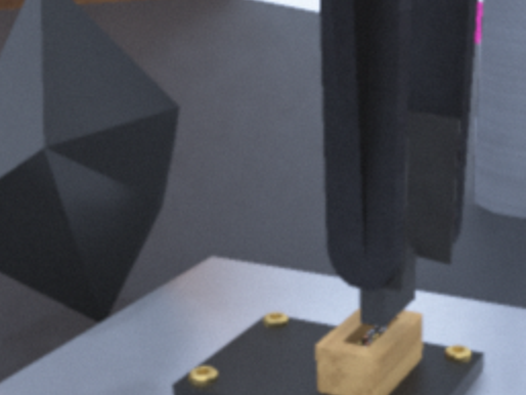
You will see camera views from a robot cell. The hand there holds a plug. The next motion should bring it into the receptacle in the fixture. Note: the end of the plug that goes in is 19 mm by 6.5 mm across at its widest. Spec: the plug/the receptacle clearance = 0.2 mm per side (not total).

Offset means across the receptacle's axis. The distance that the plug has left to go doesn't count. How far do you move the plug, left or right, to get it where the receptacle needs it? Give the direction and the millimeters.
4.0 mm left
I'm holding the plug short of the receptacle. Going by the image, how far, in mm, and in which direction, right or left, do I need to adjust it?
4.0 mm, left
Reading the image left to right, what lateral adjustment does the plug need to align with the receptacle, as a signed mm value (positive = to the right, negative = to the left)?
-4.0 mm
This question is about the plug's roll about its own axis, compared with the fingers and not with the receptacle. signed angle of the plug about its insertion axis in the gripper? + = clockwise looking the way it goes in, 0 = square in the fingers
-9°
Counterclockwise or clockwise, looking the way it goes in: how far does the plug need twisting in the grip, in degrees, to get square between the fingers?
clockwise, 9 degrees
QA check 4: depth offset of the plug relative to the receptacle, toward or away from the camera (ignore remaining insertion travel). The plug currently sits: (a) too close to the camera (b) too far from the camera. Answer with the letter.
a
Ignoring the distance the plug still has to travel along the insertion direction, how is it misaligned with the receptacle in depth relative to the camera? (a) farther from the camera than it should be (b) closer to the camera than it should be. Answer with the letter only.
b
